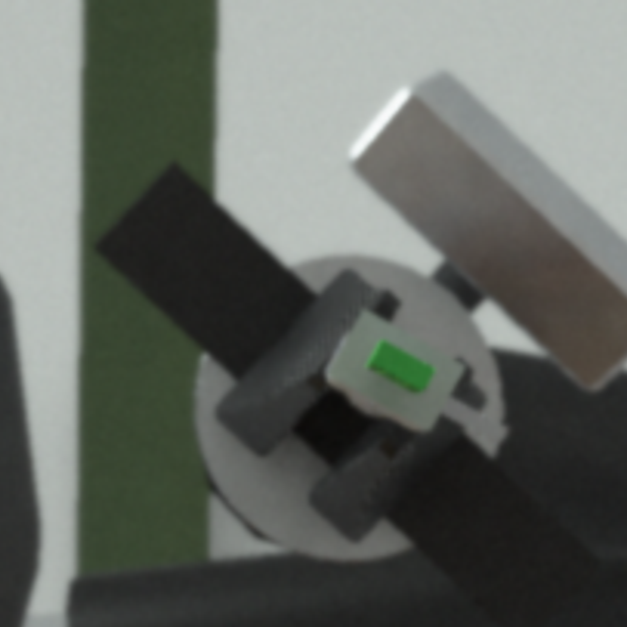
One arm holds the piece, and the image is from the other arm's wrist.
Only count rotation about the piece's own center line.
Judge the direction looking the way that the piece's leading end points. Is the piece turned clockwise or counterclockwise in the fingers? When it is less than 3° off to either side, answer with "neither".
clockwise

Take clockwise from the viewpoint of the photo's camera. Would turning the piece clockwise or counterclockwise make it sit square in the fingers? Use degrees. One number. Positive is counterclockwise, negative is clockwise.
-14

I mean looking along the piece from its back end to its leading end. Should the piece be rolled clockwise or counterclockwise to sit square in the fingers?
counterclockwise
